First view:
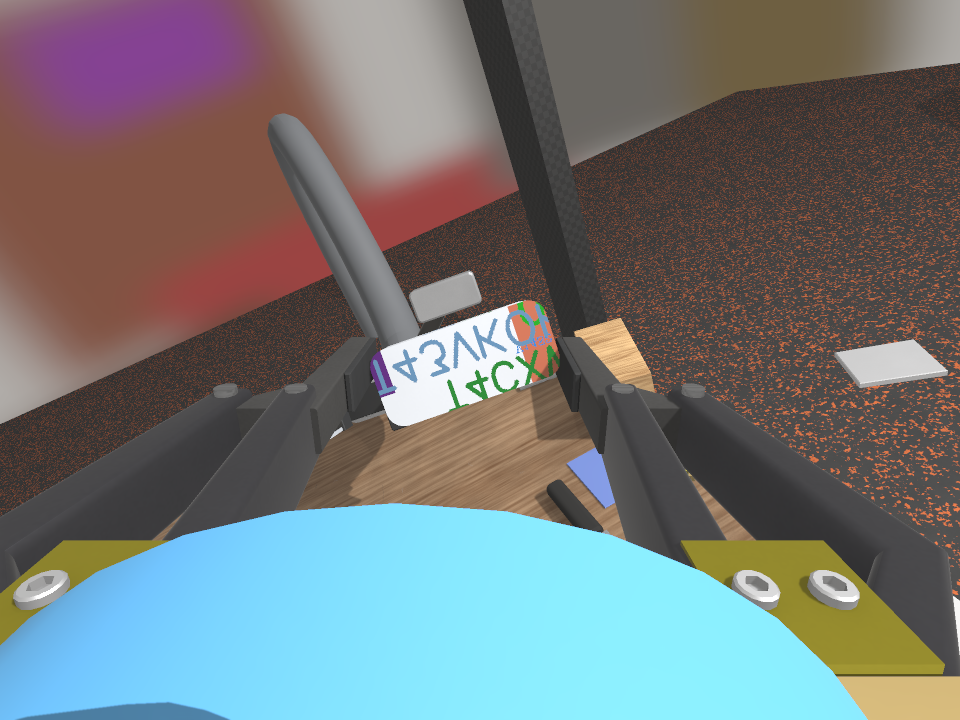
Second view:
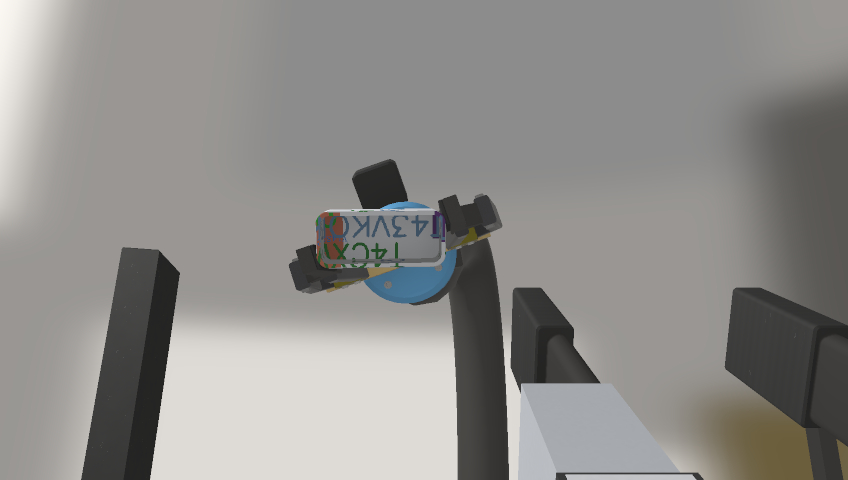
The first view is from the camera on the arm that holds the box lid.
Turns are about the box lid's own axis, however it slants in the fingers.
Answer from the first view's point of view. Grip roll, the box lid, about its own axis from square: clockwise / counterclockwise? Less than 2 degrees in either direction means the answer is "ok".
Counterclockwise
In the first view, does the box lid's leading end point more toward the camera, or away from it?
Away
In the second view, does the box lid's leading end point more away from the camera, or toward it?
Toward
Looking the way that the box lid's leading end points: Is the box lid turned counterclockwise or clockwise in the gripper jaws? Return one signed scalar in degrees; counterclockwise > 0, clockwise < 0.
+19
